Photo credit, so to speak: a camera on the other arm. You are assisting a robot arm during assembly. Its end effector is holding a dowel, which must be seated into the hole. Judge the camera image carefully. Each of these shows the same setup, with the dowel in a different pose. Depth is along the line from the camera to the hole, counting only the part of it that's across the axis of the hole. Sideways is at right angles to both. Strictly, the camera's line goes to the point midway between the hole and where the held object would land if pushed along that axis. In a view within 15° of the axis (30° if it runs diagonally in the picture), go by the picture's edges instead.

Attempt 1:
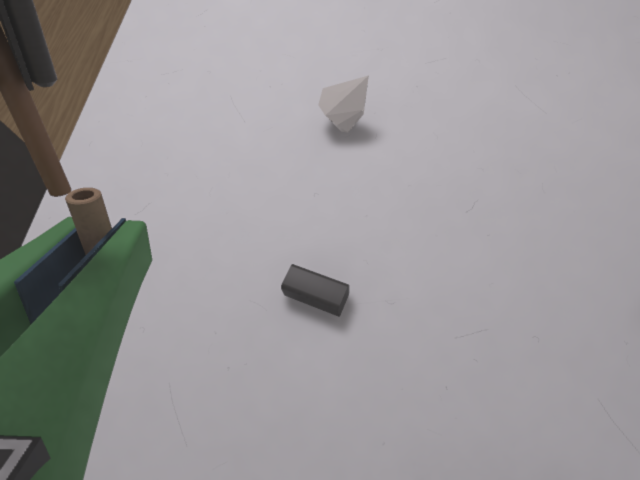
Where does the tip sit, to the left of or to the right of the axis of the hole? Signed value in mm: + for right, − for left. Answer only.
-4.9
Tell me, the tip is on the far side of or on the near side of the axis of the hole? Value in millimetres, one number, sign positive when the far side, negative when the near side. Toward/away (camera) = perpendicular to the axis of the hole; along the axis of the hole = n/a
-5.1
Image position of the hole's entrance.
(83, 194)
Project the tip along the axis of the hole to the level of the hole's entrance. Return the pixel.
(66, 207)
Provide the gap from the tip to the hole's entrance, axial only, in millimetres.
4.9

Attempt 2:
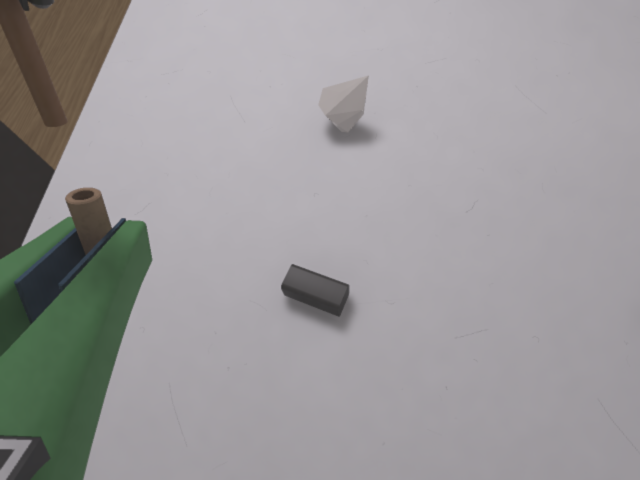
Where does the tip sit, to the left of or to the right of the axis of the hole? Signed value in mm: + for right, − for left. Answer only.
-0.5
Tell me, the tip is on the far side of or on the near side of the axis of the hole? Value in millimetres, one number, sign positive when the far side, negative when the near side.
1.1
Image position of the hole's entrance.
(83, 194)
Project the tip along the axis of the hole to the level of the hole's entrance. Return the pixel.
(80, 193)
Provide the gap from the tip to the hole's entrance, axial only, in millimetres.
21.0

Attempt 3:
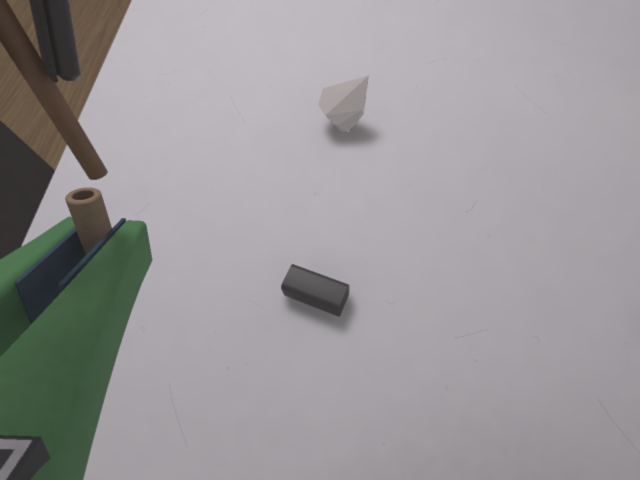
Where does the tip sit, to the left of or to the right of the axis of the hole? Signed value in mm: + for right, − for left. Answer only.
5.2
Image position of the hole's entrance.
(83, 194)
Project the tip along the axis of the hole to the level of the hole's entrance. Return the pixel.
(104, 195)
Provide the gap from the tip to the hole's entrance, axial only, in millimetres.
6.7
